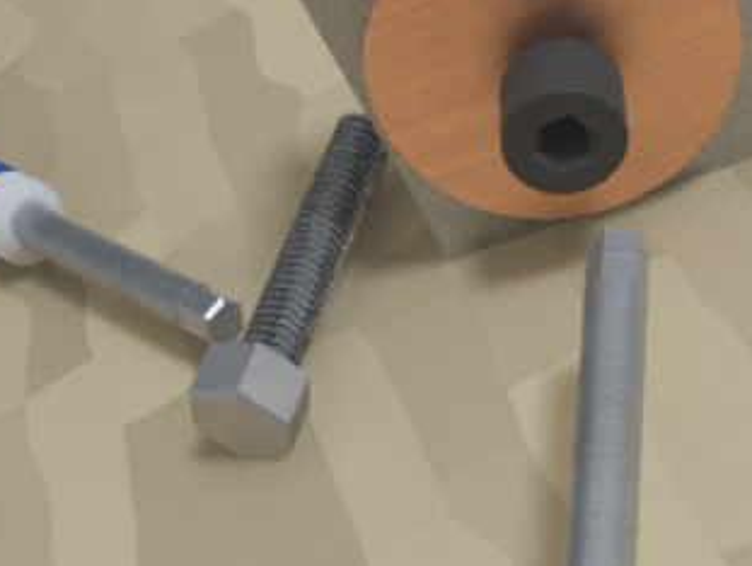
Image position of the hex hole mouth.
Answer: (564,144)
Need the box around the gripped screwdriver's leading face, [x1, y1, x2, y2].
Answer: [593, 229, 644, 266]
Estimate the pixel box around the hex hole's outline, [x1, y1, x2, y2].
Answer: [536, 120, 592, 168]
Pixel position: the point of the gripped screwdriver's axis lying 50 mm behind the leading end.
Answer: (603,509)
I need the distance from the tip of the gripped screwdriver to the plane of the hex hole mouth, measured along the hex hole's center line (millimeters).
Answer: 26.0 mm
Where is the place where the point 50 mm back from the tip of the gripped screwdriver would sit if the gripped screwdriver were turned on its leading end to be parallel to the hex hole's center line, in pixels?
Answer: (642,503)
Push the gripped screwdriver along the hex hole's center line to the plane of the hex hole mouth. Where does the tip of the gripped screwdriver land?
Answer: (608,135)
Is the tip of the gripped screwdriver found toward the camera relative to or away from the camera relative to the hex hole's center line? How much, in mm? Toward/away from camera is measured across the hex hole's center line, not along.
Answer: toward, 0.9 mm
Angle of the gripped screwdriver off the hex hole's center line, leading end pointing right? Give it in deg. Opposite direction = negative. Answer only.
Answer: 6
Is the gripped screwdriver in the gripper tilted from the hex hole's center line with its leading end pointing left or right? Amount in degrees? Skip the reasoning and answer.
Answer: right, 6°
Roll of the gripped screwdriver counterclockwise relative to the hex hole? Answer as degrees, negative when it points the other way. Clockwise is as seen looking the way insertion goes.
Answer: -22
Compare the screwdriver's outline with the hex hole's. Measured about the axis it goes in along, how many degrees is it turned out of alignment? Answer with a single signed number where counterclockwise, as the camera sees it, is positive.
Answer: -22 degrees
